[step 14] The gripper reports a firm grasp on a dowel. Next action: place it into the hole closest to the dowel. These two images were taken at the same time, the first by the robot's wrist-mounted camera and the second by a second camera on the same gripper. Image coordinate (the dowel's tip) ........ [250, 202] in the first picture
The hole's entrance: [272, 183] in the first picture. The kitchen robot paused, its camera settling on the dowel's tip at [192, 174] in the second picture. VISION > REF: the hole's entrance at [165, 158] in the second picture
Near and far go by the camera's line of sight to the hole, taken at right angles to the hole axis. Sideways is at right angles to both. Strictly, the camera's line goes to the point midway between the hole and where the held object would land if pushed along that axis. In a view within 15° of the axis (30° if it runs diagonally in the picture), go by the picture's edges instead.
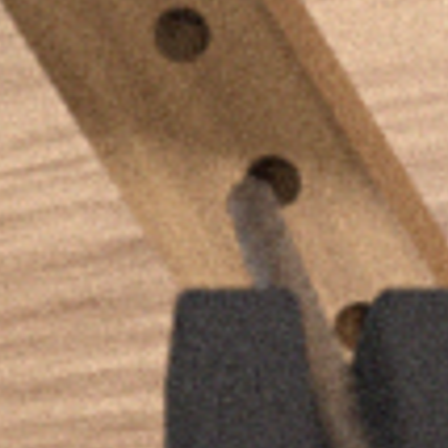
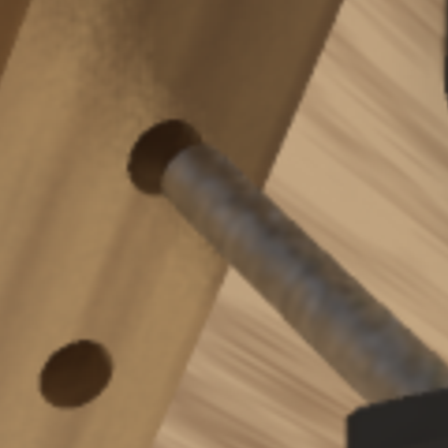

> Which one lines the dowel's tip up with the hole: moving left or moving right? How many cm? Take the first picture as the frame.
0.20 cm right
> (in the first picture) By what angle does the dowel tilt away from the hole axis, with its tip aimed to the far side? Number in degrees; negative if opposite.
0
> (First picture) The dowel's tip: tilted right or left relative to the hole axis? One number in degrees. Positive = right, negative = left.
-10
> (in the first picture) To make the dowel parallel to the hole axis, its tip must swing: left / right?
right
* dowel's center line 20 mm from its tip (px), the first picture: [286, 297]
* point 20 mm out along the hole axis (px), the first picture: [269, 268]
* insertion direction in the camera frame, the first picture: [0.16, -0.17, 0.97]
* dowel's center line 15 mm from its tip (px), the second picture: [326, 305]
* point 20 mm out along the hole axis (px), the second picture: [313, 297]
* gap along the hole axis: 0.59 cm
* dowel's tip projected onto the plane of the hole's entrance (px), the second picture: [153, 138]
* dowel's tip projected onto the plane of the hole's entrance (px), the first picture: [252, 179]
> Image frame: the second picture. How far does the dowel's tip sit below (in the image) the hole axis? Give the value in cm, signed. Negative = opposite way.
-0.04
